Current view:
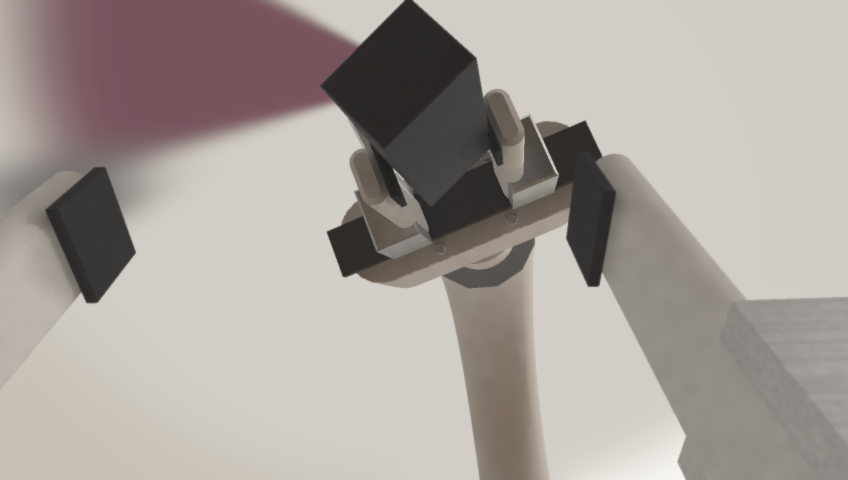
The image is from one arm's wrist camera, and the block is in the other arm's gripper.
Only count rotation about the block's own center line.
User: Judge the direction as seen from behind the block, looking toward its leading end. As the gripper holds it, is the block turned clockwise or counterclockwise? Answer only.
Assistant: clockwise
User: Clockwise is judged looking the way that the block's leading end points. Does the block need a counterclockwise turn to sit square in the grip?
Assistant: yes
